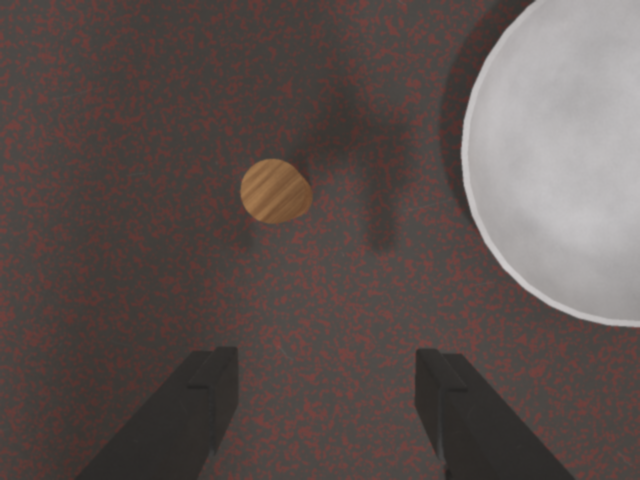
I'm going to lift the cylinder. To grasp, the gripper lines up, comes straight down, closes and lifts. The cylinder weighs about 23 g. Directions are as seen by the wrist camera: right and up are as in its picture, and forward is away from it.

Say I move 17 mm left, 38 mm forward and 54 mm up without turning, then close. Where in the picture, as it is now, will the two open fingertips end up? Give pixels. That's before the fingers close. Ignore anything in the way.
(216, 221) and (356, 222)

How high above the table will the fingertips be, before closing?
62 mm

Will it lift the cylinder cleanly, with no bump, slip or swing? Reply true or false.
true

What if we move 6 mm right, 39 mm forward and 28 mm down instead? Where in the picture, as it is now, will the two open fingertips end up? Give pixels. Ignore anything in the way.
(270, 412) and (409, 414)

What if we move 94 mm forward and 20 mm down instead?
(270, 357) and (377, 359)

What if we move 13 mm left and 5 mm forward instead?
(204, 371) and (374, 373)

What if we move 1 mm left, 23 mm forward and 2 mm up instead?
(248, 352) and (400, 353)
